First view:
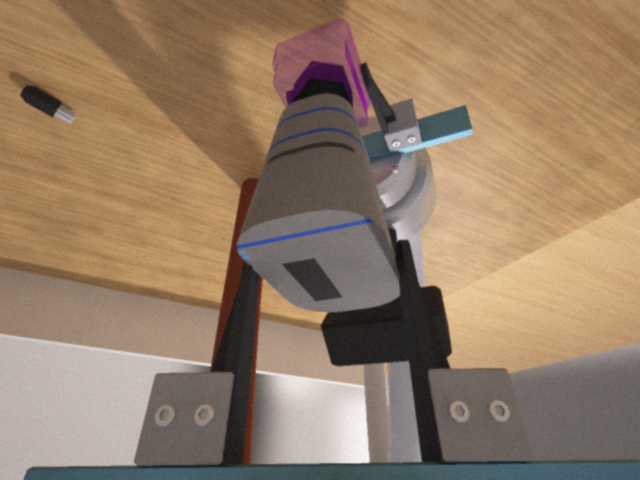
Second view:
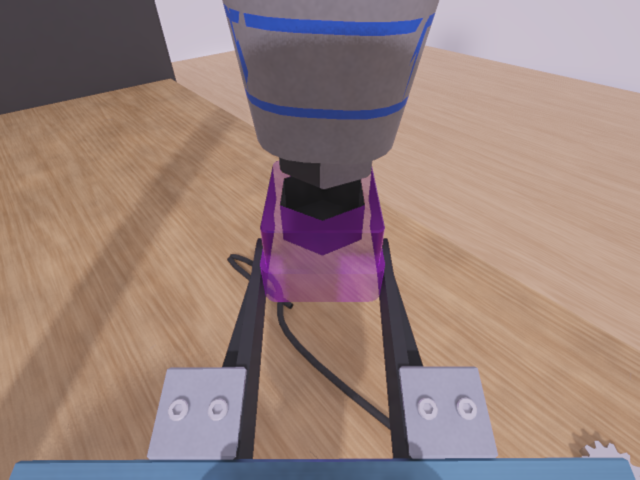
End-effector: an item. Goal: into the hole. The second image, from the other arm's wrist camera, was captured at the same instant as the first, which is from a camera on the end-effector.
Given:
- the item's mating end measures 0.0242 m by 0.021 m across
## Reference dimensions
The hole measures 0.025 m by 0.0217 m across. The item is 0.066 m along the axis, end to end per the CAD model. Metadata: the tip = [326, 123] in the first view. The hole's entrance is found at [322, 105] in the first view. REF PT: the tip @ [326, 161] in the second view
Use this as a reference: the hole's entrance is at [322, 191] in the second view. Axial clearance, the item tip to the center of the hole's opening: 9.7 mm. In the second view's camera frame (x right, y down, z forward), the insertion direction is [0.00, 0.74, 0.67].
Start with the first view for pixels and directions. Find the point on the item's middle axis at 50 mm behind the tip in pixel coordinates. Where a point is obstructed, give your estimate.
[328, 228]

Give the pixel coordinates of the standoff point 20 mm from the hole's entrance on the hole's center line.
[321, 138]

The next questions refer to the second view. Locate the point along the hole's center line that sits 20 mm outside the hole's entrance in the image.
[322, 117]

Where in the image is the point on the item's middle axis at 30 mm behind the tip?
[331, 18]

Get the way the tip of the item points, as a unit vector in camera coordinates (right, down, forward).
[-0.03, 0.73, 0.69]

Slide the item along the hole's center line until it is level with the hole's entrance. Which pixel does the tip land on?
[325, 194]

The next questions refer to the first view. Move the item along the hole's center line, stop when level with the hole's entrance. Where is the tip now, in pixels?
[326, 107]

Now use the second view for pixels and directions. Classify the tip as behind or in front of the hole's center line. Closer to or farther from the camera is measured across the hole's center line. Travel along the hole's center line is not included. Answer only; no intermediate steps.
In front

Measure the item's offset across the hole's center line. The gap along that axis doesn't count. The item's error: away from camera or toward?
Toward the camera.

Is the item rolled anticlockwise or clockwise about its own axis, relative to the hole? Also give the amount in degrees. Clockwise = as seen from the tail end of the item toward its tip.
Clockwise, 3°

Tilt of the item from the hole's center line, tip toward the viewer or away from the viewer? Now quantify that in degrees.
Away, 1°

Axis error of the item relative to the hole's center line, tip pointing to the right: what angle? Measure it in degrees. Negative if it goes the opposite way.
-2

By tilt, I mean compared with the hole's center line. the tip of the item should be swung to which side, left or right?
right
